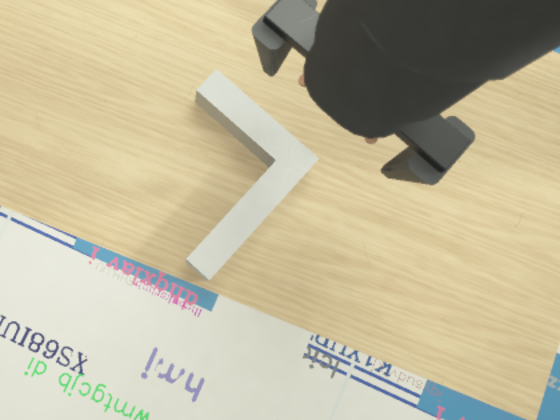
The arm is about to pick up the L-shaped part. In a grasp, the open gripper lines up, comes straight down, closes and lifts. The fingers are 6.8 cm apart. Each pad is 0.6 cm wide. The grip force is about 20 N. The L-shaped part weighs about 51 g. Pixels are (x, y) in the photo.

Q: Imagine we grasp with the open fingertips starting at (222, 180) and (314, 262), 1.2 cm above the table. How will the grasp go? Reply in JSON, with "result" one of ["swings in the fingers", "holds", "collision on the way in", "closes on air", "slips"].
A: {"result": "holds"}
